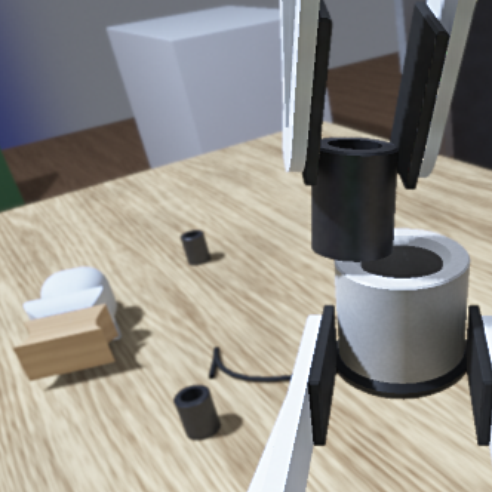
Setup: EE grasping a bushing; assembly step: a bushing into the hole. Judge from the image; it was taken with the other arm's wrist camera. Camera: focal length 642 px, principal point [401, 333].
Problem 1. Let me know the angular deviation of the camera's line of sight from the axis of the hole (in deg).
64.4

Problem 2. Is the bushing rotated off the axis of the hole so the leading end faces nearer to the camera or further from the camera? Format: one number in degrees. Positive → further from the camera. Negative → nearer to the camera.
-5.9

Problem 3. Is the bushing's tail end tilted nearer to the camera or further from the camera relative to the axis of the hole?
Further

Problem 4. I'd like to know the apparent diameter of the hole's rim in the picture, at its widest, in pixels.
83

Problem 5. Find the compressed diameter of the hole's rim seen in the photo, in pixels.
36

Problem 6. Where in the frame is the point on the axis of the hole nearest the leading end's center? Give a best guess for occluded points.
[402, 245]

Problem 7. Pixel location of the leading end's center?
[352, 247]

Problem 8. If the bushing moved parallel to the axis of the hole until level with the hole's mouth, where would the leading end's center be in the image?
[352, 257]

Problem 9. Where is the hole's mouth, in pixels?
[402, 255]

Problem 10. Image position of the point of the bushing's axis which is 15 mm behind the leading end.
[354, 172]

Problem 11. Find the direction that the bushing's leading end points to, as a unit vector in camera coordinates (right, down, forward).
[-0.06, 0.89, 0.44]

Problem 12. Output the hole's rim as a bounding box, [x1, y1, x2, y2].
[360, 238, 443, 274]

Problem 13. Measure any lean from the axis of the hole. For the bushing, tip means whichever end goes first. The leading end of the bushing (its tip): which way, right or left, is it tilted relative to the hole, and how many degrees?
Left, 3.5°
